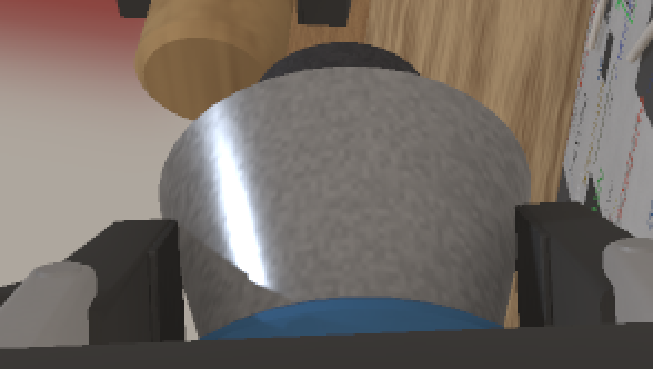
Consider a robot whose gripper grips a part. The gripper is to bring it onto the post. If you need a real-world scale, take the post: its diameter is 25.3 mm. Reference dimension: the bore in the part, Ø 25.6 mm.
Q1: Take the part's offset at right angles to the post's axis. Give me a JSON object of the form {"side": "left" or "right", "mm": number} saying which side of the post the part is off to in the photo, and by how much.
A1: {"side": "right", "mm": 22.6}

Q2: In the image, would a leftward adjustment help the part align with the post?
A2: Yes

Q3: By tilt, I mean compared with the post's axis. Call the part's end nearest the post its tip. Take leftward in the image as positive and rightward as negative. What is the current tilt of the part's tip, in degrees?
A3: 5°

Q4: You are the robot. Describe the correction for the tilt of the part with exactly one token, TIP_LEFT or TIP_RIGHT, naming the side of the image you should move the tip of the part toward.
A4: TIP_RIGHT

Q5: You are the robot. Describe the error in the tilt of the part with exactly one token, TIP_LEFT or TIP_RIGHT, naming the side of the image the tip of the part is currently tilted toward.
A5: TIP_LEFT

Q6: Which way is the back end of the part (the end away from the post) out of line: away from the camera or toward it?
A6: Toward it

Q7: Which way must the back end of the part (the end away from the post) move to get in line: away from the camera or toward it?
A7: Away from the camera

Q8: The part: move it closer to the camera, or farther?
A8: Farther

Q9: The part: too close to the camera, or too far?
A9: Too close

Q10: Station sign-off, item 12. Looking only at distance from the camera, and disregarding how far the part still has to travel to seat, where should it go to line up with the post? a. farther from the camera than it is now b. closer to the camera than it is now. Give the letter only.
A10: a
